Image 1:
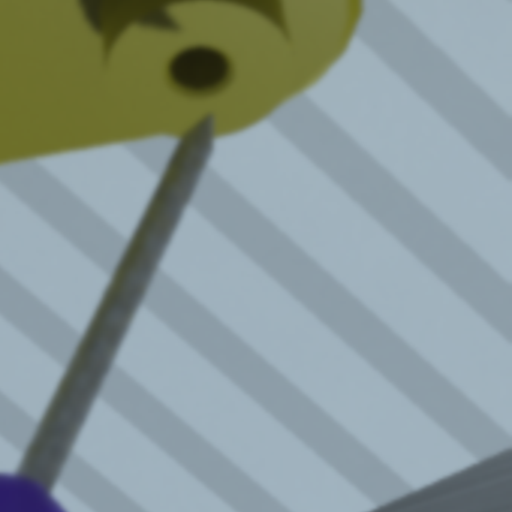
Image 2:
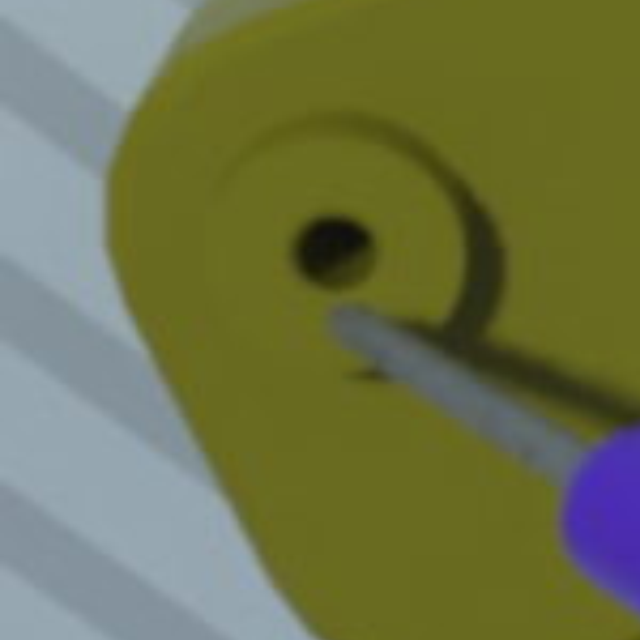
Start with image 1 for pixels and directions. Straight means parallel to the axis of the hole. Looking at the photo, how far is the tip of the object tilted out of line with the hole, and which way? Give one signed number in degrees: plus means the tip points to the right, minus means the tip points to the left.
21°

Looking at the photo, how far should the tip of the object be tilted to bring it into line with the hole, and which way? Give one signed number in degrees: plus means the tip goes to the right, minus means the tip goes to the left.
-21°

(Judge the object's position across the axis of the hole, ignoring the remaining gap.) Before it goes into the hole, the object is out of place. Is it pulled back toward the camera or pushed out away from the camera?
Pulled back

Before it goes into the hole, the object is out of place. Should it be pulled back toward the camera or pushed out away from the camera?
Pushed out

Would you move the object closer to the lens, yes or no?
No
